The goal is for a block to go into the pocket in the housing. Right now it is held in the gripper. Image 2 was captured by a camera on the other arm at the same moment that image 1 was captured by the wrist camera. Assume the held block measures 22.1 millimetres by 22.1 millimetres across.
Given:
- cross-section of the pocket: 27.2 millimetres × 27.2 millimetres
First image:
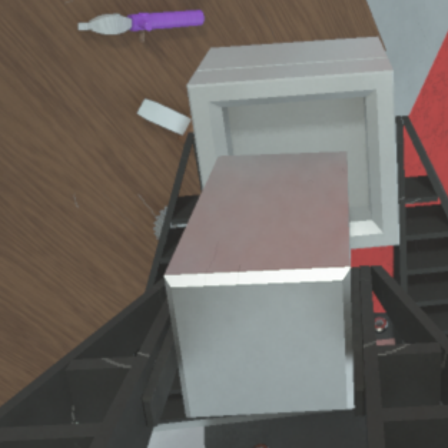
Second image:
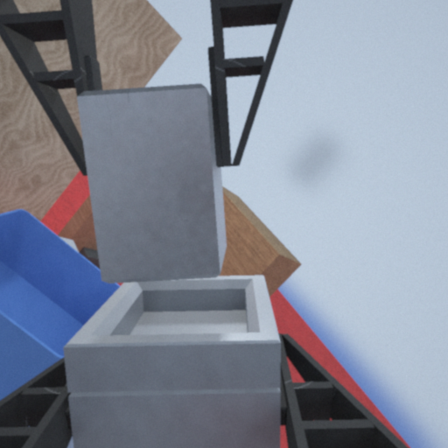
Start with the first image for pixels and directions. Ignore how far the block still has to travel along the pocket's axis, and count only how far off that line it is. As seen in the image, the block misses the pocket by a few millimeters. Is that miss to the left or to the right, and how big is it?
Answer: To the left, 1.9 mm
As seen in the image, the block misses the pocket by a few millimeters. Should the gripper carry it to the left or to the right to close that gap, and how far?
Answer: To the right, 1.9 mm
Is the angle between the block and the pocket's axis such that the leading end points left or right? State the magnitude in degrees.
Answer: Right, 3°
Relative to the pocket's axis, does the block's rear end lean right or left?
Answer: Left
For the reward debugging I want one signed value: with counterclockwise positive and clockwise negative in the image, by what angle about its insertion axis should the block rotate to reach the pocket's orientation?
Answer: 2°
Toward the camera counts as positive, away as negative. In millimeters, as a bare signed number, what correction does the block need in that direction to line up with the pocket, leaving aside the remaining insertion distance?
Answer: 2.6
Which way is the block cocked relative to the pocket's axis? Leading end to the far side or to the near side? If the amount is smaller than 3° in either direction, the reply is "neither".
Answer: neither
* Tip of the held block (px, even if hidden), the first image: (287, 206)
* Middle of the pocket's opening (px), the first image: (300, 170)
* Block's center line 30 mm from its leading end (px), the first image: (267, 324)
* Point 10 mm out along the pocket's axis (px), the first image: (299, 196)
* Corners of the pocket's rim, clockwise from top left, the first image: (220, 111), (366, 100), (372, 225), (237, 237)
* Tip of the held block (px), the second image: (173, 265)
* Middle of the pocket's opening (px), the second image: (186, 301)
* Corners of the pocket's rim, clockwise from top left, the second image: (142, 283), (245, 281), (249, 327), (105, 330)
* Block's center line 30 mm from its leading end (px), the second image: (159, 121)
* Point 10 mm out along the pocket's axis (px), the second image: (185, 259)
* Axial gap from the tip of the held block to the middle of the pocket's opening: 9.3 mm
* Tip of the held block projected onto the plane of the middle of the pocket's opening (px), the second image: (175, 306)
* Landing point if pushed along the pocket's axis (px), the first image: (289, 182)
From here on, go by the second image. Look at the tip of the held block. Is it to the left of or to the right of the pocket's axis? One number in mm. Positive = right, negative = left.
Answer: -2.6
